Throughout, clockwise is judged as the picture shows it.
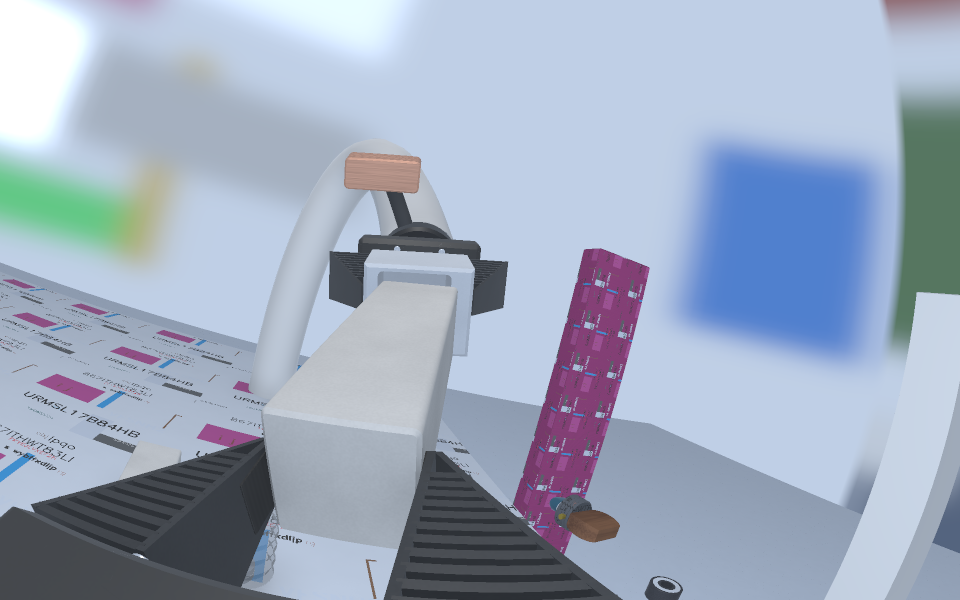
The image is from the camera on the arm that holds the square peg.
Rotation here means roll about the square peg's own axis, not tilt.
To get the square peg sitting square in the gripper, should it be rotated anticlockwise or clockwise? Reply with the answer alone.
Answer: Anticlockwise
